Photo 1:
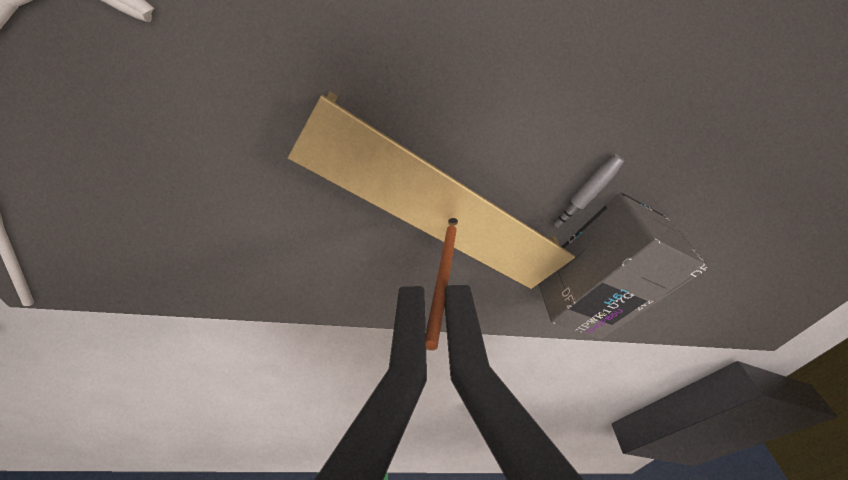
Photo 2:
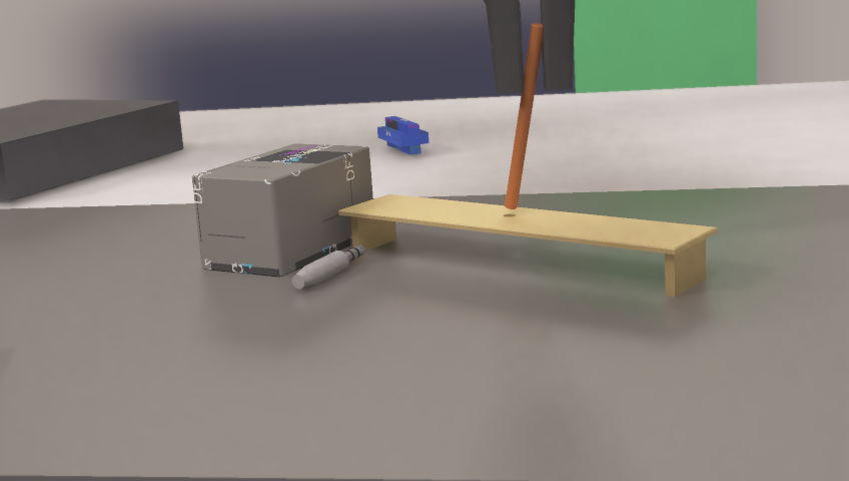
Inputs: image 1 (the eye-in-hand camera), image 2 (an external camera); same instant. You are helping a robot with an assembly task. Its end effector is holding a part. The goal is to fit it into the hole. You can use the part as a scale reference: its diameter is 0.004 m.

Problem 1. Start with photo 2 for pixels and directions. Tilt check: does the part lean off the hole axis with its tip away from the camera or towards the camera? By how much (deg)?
away, 6°
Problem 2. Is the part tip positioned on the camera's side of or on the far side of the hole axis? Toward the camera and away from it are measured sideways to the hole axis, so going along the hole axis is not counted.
far side
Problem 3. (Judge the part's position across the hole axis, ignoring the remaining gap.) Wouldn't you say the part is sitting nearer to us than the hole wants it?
No
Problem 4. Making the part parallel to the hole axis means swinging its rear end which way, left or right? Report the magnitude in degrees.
left, 11°
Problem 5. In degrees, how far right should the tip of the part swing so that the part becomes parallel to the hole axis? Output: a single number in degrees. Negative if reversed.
11
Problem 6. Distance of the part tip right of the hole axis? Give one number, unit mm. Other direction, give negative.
0.5
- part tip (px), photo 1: [451, 229]
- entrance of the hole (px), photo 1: [452, 221]
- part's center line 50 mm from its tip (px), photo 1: [434, 323]
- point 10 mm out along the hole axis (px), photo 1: [455, 238]
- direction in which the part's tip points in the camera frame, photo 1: [0.16, -0.58, 0.80]
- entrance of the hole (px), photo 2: [509, 215]
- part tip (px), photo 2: [510, 207]
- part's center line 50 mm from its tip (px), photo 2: [534, 52]
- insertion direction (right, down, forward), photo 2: [0.06, 0.97, 0.24]
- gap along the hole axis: 2.1 mm
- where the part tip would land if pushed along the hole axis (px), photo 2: [511, 213]
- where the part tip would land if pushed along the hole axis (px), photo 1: [451, 225]
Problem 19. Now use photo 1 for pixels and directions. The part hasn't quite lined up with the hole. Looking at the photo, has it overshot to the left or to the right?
It has overshot to the left.
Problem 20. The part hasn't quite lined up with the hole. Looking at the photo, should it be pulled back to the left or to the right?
It should be pulled back to the right.
